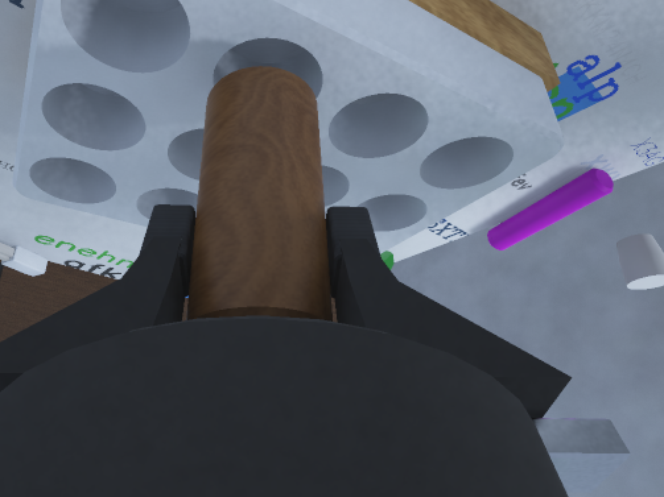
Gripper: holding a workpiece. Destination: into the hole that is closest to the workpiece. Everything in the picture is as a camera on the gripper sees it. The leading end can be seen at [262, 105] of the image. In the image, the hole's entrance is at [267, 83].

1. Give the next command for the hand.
Swing the workpiece's back end 2° to the far side, pivoting on its leading end. Shift the workpiece 2 mm right and 1 mm to the far side. Then push it straight in.
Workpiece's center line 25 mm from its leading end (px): [261, 177]
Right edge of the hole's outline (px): [322, 83]
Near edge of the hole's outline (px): [268, 37]
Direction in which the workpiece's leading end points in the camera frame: [0.00, -0.86, 0.51]
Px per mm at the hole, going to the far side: 2.6
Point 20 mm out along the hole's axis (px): [267, 137]
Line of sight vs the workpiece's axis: 45°
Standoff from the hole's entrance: 10 mm
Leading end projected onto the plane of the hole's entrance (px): [262, 80]
